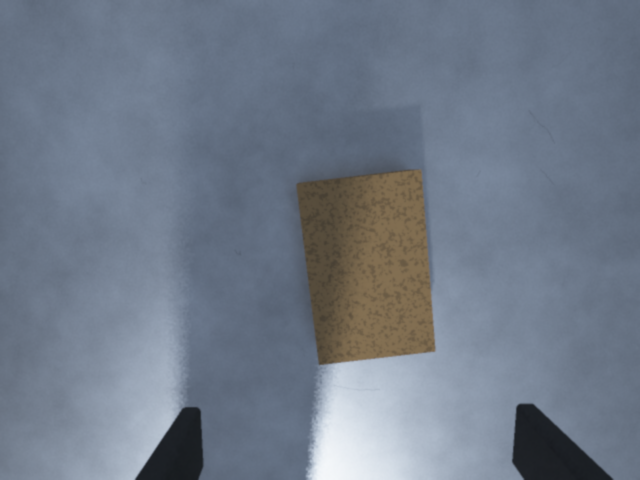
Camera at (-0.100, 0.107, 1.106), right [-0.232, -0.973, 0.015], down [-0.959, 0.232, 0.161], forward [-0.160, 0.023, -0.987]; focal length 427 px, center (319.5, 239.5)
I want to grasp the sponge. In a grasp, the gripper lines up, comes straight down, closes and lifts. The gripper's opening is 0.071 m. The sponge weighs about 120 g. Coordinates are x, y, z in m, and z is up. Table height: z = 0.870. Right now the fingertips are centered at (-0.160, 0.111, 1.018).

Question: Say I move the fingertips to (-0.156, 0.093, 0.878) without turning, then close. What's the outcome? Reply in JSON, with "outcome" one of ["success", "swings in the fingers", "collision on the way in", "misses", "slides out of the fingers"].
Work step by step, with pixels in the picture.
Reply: Open fingertips: (297, 266) and (426, 265)
Their height above the table: 0.008 m
Way in: clear.
The fingers overlap it by 0.019 m from their tips.
Width at the pads: 0.062 m
Once gripped, the pads press on it about 5° from head-on.
Weight: about 120 g
Center of mass: (365, 265), 0.003 m horizontally from the middle of where it's gripped
The pads can hold that.
Answer: {"outcome": "success"}
